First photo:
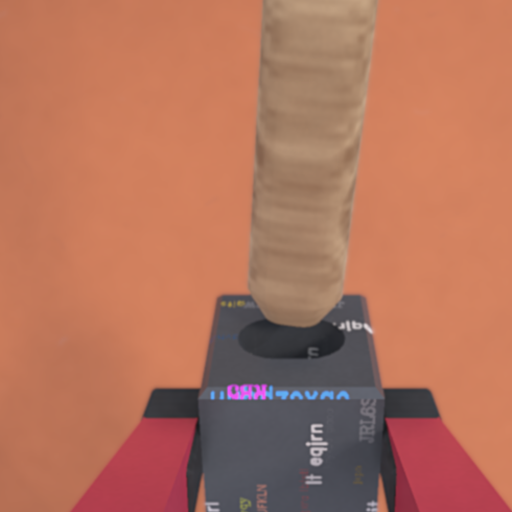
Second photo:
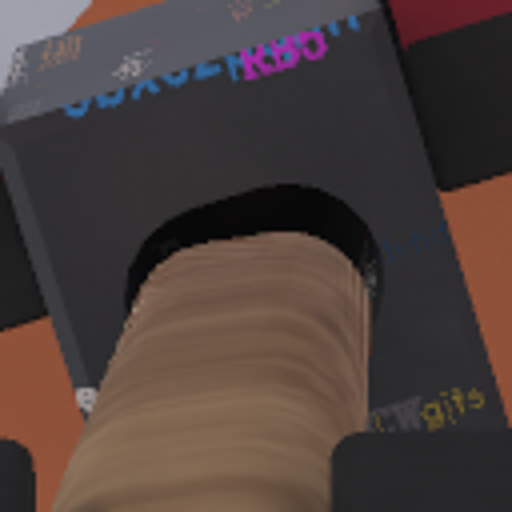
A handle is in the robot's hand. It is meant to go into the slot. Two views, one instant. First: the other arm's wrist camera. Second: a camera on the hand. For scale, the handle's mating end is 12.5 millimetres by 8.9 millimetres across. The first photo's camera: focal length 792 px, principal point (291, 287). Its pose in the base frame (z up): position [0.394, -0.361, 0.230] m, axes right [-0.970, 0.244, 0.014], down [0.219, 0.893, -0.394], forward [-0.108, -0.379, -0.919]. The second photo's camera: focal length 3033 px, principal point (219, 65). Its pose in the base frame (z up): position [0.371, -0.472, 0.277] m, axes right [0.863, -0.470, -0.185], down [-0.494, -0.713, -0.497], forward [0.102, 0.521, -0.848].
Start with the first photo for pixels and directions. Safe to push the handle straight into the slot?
No. Swing the handle's rear end 4.3 deg to the left, pivoting on its leading end. Roll it 7.6 deg anticlockwise, as seen from its rear end. Then slide it straight in.
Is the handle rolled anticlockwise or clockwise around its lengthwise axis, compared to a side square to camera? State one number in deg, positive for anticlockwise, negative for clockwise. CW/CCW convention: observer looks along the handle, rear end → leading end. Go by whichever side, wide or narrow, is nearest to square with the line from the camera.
-5.0
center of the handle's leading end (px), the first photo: (292, 315)
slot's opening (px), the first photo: (291, 337)
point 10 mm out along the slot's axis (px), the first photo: (291, 270)
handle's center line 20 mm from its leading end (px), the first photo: (304, 172)
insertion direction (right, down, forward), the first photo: [0.00, 0.89, 0.46]
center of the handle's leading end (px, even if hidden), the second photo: (254, 305)
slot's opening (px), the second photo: (254, 290)
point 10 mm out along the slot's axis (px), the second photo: (261, 330)
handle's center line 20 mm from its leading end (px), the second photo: (236, 391)
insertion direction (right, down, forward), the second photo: [-0.02, -0.13, 0.99]
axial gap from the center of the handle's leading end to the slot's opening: 3.4 mm
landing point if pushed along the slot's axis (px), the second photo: (252, 292)
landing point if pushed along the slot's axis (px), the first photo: (292, 337)
